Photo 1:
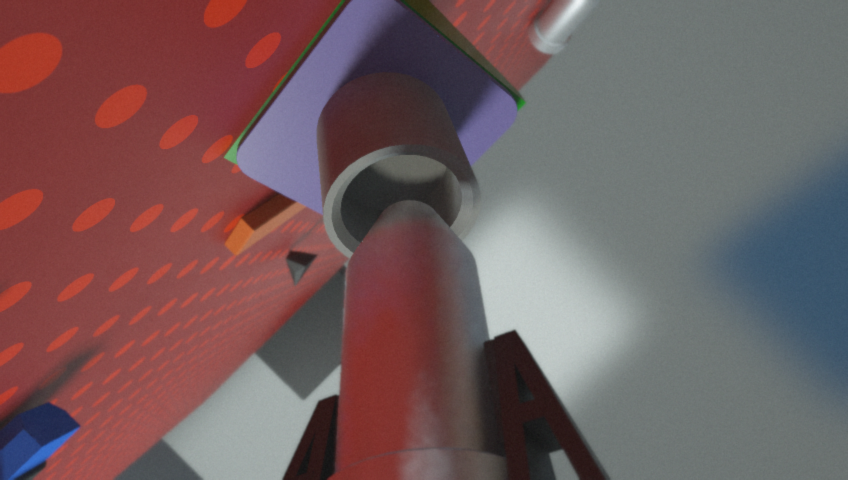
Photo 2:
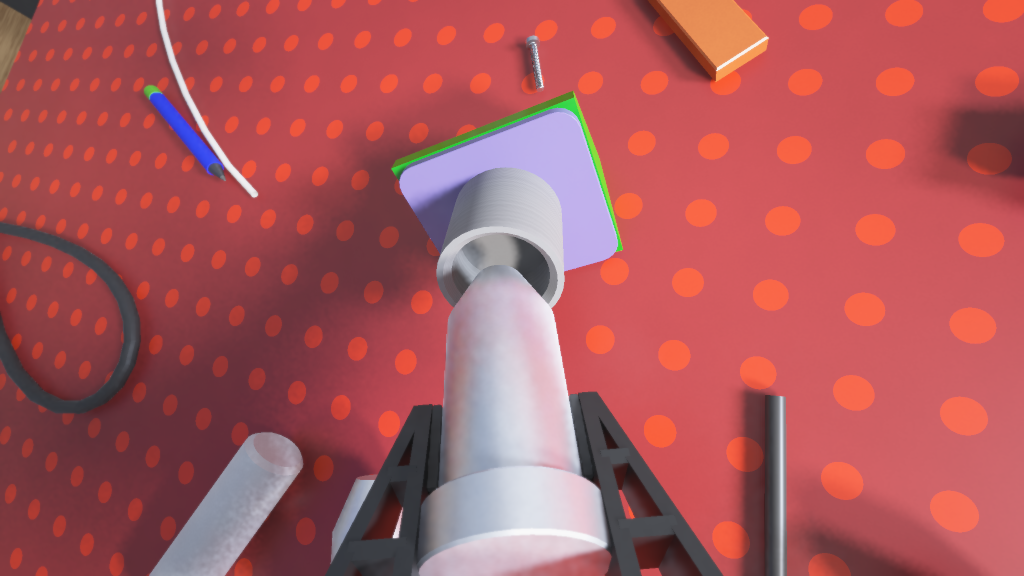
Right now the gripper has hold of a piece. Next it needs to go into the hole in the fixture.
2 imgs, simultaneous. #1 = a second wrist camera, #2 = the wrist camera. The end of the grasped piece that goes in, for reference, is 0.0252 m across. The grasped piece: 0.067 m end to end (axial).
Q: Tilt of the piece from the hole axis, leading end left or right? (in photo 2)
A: Left
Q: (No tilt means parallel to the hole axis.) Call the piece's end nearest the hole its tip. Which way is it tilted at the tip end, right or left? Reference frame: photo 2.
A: left
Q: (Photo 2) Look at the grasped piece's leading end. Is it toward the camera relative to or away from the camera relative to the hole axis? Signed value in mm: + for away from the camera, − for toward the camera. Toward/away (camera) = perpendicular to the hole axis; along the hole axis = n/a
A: -1.1
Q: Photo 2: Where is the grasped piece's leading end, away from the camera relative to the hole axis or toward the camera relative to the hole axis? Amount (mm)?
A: Toward, 1.1 mm
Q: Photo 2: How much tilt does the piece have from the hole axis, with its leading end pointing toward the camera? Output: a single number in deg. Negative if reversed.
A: 1.1
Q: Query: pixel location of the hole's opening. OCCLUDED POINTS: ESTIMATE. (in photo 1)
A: (403, 212)
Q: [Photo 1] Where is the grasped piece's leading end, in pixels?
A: (408, 223)
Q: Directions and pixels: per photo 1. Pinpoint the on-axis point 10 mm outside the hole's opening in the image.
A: (411, 243)
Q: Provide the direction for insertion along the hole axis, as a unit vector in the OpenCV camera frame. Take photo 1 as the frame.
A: [-0.18, -0.65, 0.74]
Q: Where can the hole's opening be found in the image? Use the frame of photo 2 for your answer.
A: (500, 280)
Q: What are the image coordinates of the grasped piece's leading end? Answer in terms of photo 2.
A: (498, 283)
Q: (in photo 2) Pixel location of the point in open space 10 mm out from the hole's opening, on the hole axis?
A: (496, 306)
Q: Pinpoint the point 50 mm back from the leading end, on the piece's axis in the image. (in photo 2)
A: (509, 468)
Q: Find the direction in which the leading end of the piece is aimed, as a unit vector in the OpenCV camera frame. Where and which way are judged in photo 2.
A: [-0.06, -0.67, 0.74]
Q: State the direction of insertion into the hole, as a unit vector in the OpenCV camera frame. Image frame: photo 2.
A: [0.06, -0.65, 0.76]
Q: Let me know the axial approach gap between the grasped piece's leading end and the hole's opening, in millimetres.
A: 2.8 mm
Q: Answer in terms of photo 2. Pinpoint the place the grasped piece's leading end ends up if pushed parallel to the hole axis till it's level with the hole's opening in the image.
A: (499, 277)
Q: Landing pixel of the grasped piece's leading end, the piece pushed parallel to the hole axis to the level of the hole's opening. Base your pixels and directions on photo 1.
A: (406, 215)
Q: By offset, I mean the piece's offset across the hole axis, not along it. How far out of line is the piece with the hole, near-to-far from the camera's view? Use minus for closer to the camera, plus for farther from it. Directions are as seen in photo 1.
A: +1.1 mm
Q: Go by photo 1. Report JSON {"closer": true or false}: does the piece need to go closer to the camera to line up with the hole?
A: {"closer": true}
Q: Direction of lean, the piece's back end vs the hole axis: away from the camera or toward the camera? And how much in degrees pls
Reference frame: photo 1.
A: Away, 0.1°
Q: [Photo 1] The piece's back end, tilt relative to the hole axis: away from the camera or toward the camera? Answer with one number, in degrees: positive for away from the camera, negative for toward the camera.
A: 0.1
